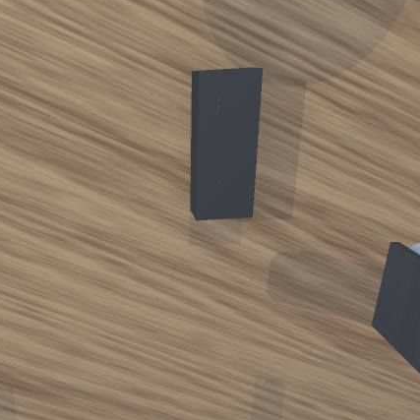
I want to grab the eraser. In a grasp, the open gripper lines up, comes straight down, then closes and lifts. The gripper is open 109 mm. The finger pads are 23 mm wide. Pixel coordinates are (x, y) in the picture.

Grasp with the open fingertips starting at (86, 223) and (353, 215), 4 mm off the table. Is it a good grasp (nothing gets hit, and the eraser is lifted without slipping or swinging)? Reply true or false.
true
